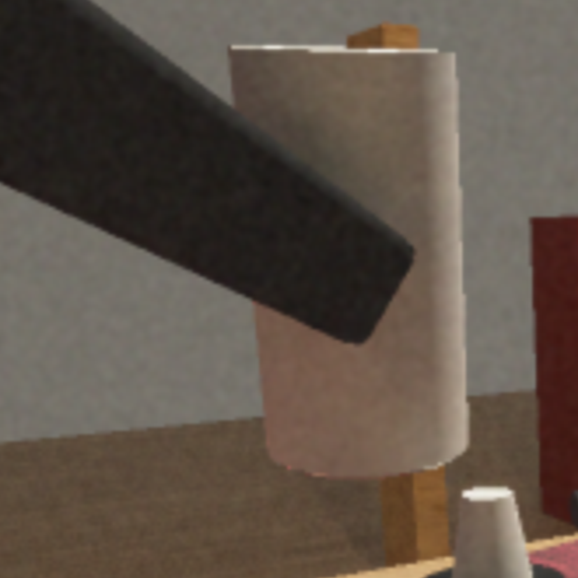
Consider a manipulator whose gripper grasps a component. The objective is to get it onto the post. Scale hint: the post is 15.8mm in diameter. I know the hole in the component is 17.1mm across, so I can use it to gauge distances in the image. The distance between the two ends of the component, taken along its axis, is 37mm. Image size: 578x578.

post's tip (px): [487, 493]
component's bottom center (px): [369, 446]
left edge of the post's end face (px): [462, 494]
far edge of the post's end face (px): [486, 488]
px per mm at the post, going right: 10.7
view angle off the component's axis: 72°
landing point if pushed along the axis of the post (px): [372, 477]
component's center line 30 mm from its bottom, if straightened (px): [345, 130]
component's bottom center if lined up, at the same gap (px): [485, 461]

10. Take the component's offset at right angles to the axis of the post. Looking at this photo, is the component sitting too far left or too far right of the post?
It's sitting too far left.

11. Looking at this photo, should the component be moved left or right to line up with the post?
It should be moved right.

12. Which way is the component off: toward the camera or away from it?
Away from the camera, 10.4 mm.

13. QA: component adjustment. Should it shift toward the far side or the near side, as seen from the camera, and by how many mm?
Near side, 10.4 mm

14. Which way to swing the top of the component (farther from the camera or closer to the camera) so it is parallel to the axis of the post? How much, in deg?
farther, 8°

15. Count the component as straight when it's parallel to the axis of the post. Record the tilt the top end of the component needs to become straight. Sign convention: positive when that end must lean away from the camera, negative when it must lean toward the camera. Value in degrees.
8°
